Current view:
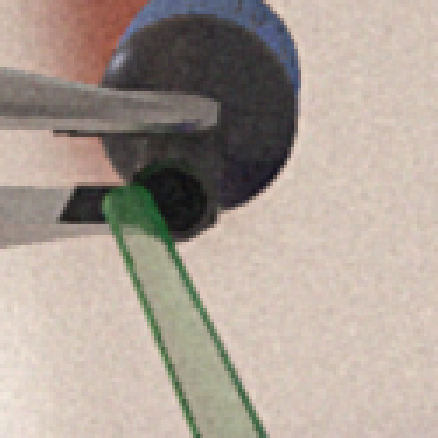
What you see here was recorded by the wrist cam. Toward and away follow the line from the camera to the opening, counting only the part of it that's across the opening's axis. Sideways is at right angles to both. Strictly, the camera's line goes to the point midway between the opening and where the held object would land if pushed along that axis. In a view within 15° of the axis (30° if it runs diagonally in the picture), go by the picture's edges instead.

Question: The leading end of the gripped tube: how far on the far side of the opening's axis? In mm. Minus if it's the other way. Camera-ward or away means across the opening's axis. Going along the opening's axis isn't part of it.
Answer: 3
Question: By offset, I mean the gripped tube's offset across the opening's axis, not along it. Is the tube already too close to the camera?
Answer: No
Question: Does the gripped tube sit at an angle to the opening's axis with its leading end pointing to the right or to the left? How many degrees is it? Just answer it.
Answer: 15° left
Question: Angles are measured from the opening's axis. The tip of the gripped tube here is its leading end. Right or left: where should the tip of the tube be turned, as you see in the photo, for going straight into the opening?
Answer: right
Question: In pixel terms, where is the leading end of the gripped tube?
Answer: (128, 207)
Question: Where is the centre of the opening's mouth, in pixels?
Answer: (172, 201)
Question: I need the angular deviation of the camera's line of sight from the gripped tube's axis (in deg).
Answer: 22
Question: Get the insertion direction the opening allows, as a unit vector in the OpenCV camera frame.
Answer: [-0.01, -0.46, 0.89]
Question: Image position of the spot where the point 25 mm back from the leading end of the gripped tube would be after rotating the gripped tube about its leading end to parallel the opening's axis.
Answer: (109, 257)
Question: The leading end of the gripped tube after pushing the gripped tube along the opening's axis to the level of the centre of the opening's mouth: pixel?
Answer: (130, 202)
